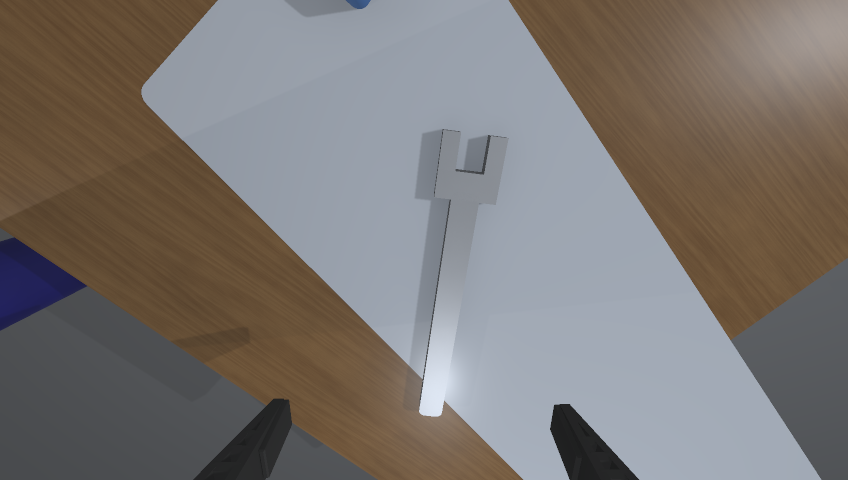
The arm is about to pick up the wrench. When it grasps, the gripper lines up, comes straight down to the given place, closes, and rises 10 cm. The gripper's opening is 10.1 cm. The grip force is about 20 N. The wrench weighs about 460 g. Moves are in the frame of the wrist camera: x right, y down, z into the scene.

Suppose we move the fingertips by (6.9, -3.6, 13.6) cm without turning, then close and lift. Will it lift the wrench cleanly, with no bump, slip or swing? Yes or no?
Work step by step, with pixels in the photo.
Open fingertips: (447, 280) and (581, 282)
Their height above the table: 0.6 cm
Way in: a finger hits the wrench at (447, 275).
Answer: No
